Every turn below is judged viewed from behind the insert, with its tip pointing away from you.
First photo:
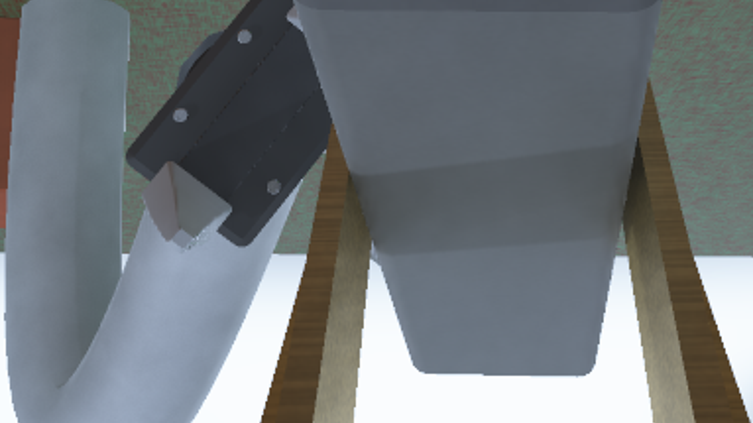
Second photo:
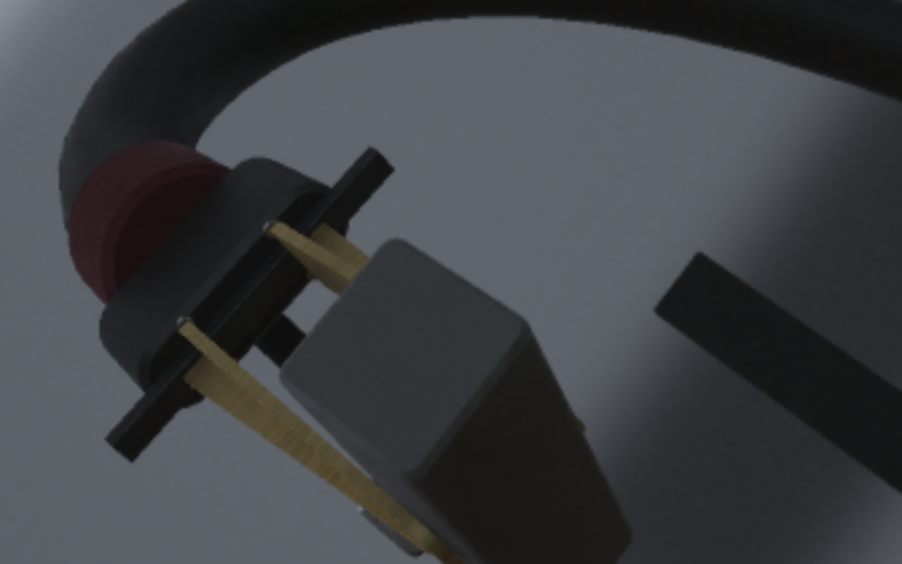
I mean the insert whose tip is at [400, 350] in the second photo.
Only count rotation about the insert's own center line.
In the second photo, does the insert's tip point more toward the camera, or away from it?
Toward
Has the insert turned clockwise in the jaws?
Yes
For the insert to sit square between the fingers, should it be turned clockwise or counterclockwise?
Counterclockwise
